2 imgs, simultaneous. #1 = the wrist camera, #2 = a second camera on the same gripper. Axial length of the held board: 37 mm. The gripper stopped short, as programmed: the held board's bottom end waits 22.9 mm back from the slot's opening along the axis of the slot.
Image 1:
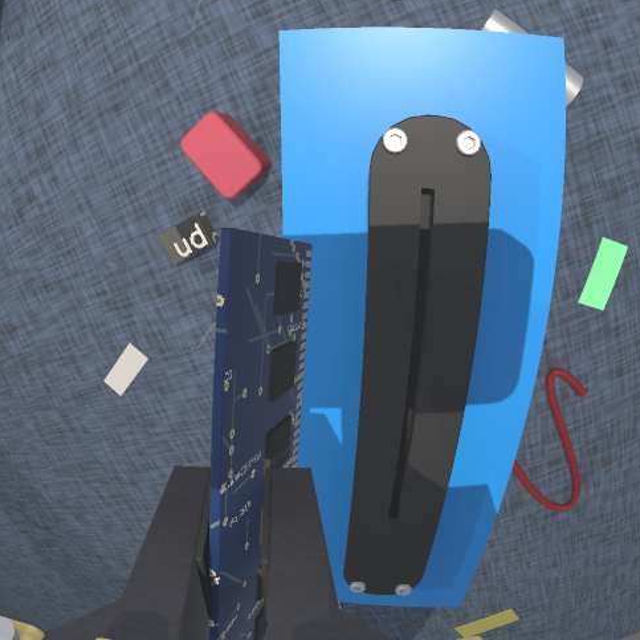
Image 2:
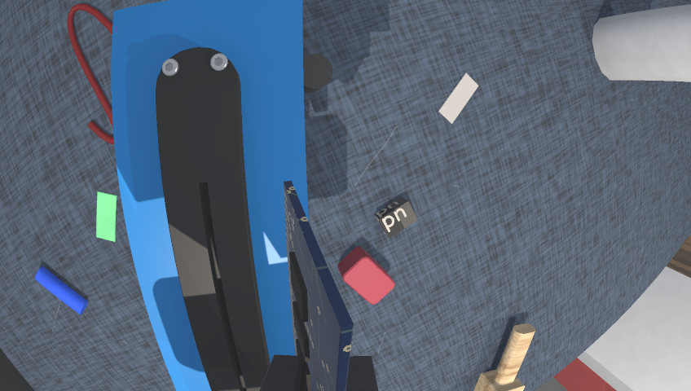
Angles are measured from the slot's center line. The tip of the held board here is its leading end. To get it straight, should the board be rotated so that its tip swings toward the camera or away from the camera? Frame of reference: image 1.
Toward the camera
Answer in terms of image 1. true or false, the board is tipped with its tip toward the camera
false
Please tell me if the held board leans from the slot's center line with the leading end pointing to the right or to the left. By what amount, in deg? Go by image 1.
8° right
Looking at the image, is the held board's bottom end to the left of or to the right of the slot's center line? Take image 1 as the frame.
left
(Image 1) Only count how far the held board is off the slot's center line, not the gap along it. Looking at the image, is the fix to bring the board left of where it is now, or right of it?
The fix is to bring it right.
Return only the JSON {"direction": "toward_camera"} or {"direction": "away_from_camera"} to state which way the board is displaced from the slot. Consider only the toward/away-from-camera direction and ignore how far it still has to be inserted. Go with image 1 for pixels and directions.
{"direction": "away_from_camera"}
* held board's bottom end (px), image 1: [293, 463]
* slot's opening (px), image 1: [413, 385]
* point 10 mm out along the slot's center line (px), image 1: [415, 407]
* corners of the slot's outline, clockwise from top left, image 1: [421, 193], [434, 193], [398, 516], [388, 516]
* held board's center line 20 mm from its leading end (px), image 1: [258, 505]
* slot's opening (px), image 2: [223, 312]
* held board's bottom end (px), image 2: [295, 327]
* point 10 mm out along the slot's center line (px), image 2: [220, 329]
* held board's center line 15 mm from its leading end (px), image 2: [308, 370]
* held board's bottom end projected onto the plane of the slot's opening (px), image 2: [290, 289]
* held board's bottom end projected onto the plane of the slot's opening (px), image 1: [310, 406]
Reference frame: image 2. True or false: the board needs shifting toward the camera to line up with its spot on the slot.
False
